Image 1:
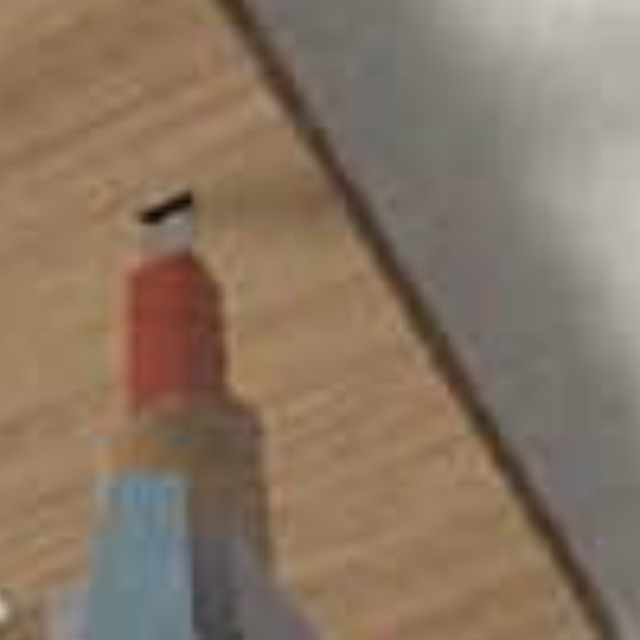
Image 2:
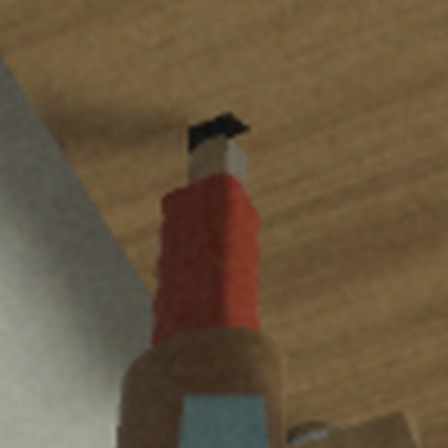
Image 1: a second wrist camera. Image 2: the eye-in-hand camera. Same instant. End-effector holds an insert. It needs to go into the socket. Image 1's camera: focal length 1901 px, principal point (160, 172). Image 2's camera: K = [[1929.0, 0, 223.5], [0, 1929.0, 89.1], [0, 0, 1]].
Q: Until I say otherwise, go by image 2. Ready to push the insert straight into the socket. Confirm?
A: Yes. It's lined up and straight, so guide it straight in.

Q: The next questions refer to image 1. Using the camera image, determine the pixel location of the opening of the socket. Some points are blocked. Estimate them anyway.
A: (170, 211)

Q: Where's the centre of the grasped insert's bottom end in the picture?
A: (170, 223)

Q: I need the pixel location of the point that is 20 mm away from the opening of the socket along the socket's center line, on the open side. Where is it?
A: (177, 368)

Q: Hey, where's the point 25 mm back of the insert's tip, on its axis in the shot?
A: (180, 430)

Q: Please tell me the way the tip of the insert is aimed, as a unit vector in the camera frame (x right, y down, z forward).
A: [-0.02, -0.52, 0.85]

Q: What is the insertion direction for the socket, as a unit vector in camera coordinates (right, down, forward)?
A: [-0.02, -0.52, 0.85]

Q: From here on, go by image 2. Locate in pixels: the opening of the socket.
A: (214, 131)

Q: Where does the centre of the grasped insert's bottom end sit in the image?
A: (214, 142)

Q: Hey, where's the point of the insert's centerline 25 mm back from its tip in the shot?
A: (204, 359)

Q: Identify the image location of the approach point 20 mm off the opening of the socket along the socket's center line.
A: (206, 295)

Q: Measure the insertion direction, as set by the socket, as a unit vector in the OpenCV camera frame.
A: [0.02, -0.54, 0.84]

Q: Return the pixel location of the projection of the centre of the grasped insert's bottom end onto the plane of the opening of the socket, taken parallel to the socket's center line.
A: (214, 130)

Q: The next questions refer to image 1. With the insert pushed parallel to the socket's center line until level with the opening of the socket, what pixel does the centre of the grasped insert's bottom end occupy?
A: (170, 211)

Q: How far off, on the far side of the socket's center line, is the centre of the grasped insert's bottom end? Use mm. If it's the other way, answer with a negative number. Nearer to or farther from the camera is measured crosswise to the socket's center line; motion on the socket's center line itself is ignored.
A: 0

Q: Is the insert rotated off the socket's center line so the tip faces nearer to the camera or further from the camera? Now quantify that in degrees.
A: 0.0°
